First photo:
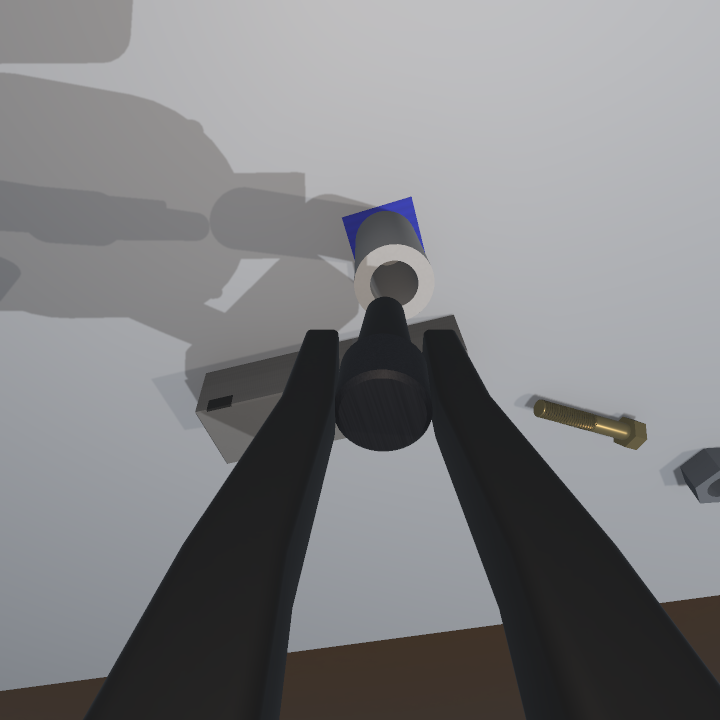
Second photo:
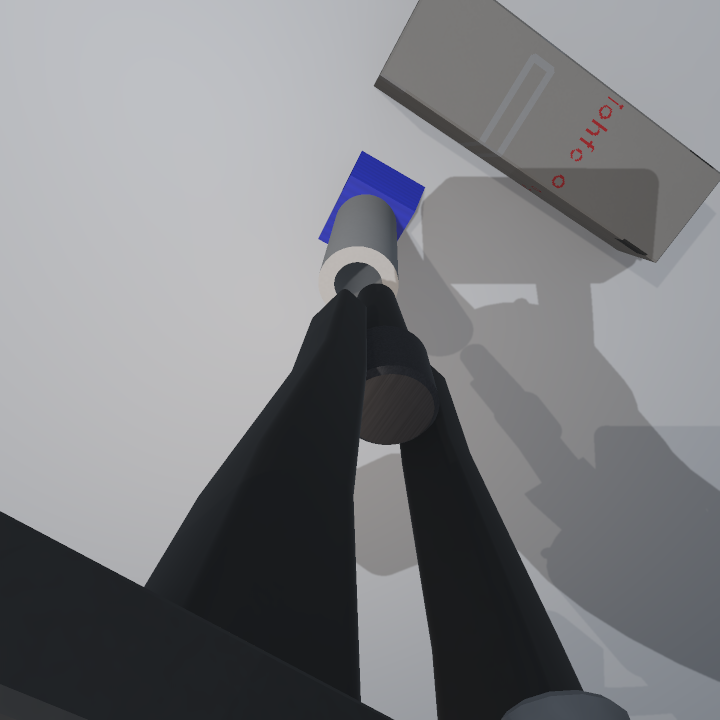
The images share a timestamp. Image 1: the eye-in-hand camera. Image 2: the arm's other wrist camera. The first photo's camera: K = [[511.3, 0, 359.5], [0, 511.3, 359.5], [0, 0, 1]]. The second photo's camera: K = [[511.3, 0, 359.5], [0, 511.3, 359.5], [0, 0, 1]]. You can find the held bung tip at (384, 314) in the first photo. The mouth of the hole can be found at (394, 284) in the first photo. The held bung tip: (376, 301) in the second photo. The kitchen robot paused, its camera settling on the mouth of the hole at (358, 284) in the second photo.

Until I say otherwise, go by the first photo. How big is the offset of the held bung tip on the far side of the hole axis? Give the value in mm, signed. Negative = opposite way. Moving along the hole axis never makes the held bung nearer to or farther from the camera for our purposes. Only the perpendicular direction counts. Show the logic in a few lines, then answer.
The first photo: tip at (384, 314), hole at (394, 284)
The second photo: tip at (376, 301), hole at (358, 284)
Let g be the gap along the axis, d the offset away from the first photo's camera, and s the offset to the right in the first photo
s ≈ -3.4 mm
In the first photo it looks 6.4 mm out along the axis: 0.31 g + 0.95 d + 0.04 s = 6.4
In the second photo it looks 3.2 mm out along the axis: 0.41 g - 0.81 d - 0.42 s = 3.2
Solving: g = 10.9 mm, d = 3.3 mm
Answer: 3.3
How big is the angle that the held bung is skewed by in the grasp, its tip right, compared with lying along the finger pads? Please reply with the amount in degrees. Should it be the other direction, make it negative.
3
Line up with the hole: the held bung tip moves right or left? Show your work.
Tip at (384, 314), hole at (394, 284)
Gap along the axis ≈ 10.9 mm
Pushed straight in, it lands at (383, 299)
Its miss has a component of 13.4 px left
Scale that way ≈ 3.96 px/mm
Offset = 13.4 / 3.96 = 3.4 mm
Answer: Right
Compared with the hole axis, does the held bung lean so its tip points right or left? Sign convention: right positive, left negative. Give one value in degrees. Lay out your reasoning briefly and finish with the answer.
Tip at (384, 314)
30 mm back along its center line: (383, 381)
If it were straight, that would be at (392, 372)
The difference has a component of 10.2 px left
At about 5.45 px/mm, that's 10.2 / 5.45 = 1.9 mm
Its back end leans asin(1.9 / 30) = 4° that way, so its tip points right
Answer: 4
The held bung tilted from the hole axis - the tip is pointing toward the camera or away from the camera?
Toward
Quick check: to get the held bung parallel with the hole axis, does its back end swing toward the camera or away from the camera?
Toward
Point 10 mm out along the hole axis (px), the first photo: (396, 297)
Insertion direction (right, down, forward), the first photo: [0.00, -0.44, 0.90]
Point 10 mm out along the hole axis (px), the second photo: (356, 302)
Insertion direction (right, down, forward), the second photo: [0.05, -0.54, 0.84]
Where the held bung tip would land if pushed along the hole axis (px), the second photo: (377, 282)
